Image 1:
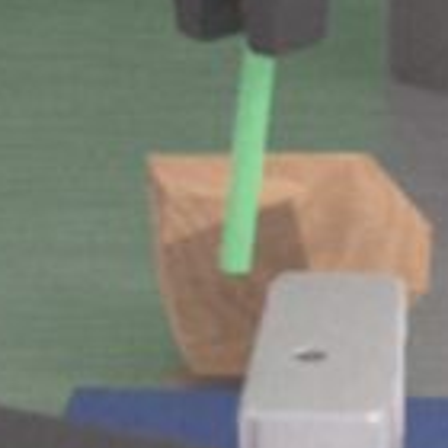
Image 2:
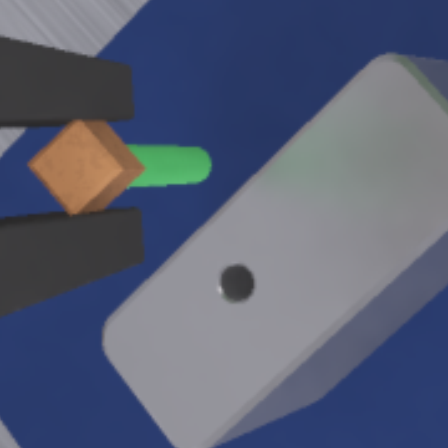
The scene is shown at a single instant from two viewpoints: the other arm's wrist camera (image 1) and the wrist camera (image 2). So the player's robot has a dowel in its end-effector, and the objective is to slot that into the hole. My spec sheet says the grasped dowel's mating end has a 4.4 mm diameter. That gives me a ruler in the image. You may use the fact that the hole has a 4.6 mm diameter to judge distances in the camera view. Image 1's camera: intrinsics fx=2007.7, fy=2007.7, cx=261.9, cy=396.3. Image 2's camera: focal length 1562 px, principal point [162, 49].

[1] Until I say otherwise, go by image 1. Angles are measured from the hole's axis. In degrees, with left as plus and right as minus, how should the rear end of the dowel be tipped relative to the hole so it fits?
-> +8°
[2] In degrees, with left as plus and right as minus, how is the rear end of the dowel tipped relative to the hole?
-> -8°
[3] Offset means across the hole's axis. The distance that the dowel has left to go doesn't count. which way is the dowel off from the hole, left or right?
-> left
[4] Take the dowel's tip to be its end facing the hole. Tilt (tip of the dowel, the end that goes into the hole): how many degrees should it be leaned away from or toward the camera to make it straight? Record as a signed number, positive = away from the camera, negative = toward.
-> 9°
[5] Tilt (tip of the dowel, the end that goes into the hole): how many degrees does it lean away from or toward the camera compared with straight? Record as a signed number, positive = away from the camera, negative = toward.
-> -9°
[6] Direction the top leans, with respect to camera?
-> Away from the camera.
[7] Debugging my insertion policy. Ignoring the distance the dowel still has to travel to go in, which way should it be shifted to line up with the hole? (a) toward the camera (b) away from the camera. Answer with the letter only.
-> a
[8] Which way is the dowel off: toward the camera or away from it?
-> Away from the camera, 10.4 mm.
